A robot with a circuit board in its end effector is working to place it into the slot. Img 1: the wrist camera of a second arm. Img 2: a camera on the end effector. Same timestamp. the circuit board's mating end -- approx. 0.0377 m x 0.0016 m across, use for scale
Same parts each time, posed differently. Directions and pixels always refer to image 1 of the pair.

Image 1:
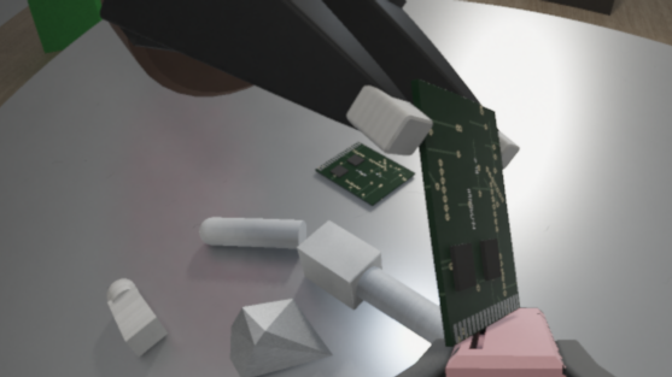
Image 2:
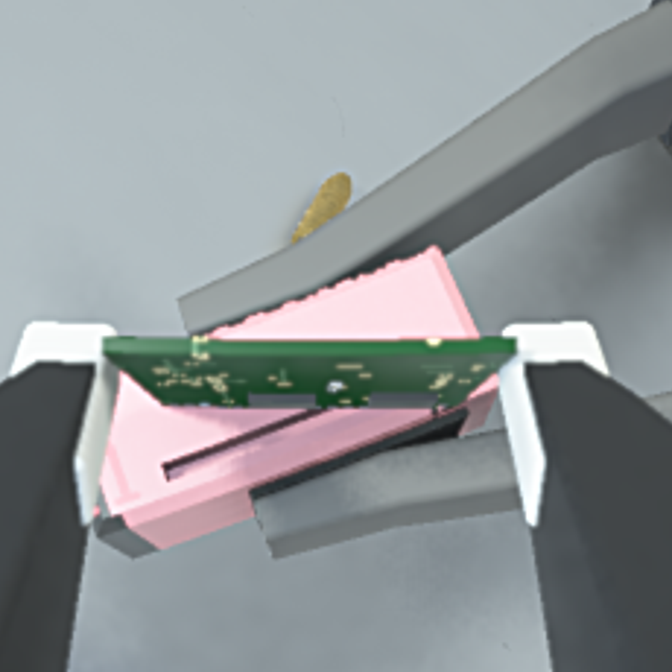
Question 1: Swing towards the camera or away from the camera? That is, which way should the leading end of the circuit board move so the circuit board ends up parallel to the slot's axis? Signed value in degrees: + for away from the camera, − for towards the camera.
1
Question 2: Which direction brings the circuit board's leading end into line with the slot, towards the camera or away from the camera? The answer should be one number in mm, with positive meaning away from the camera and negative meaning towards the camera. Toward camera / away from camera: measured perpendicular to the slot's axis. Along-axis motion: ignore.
2
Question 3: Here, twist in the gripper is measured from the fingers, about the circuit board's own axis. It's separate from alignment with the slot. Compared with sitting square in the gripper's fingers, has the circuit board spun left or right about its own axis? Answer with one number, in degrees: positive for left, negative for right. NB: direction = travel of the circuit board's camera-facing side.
0
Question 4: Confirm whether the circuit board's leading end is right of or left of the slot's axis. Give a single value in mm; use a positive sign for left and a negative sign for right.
-2

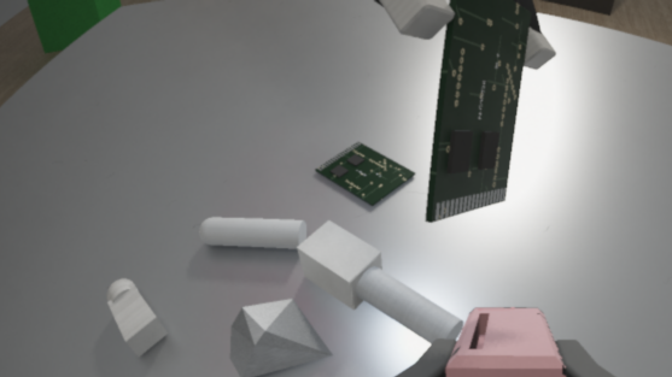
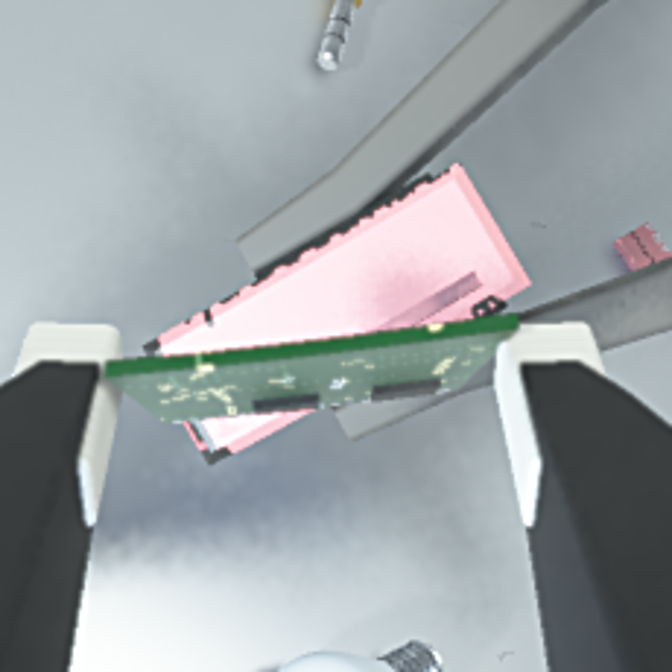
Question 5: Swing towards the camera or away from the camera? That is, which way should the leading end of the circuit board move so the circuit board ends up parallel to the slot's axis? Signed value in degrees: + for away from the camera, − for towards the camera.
-13
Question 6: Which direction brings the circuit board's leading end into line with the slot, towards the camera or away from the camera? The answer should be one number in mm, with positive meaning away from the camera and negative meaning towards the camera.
-7
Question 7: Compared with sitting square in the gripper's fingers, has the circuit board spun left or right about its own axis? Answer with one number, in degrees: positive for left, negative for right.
-7
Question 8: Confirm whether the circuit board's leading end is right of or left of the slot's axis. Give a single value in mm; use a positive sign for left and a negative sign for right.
2

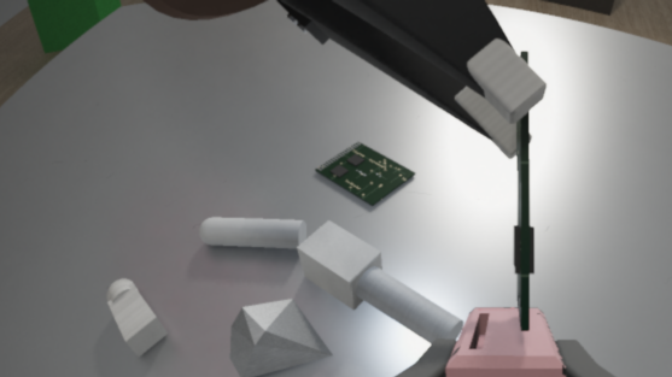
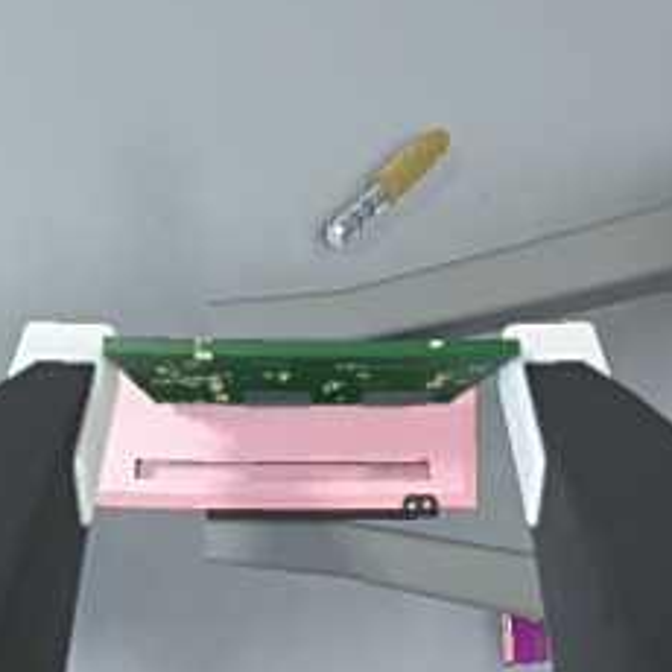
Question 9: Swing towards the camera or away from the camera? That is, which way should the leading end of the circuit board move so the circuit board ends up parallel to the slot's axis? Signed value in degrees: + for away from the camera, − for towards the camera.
-1
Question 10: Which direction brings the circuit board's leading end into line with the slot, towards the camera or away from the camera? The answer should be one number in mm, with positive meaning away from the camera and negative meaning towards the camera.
3
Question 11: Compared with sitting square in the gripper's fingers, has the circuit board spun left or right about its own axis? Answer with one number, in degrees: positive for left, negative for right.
0
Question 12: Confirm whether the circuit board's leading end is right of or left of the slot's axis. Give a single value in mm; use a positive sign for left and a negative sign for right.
-9
